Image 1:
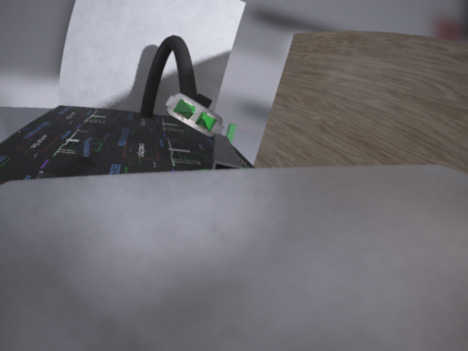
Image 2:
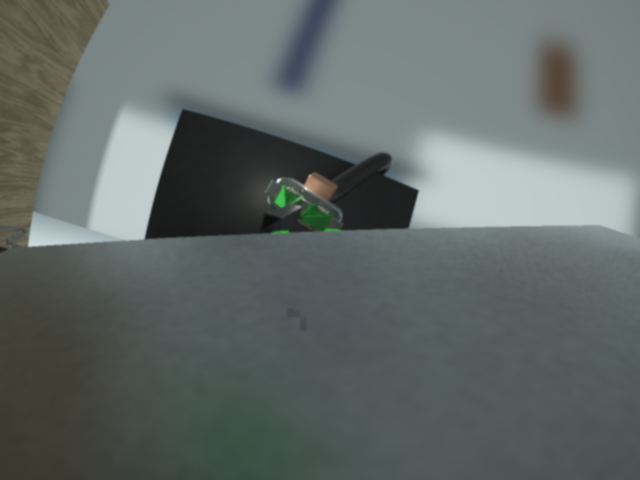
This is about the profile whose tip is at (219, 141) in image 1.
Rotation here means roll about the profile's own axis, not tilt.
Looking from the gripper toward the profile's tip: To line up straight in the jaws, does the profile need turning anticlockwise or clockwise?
Anticlockwise
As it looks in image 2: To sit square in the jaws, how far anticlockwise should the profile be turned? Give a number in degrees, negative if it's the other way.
-15.9
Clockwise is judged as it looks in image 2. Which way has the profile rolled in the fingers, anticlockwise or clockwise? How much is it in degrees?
15.9 degrees anticlockwise
